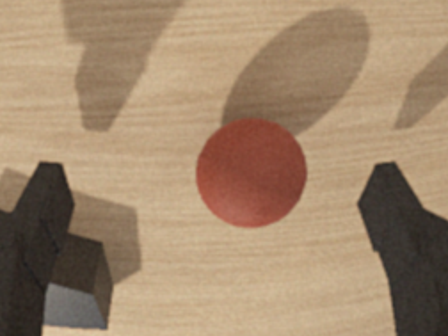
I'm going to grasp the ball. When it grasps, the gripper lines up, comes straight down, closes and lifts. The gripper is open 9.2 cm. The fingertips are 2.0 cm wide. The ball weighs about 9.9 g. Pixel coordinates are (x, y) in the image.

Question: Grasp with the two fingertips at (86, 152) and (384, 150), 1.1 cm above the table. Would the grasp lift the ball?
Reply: Yes.
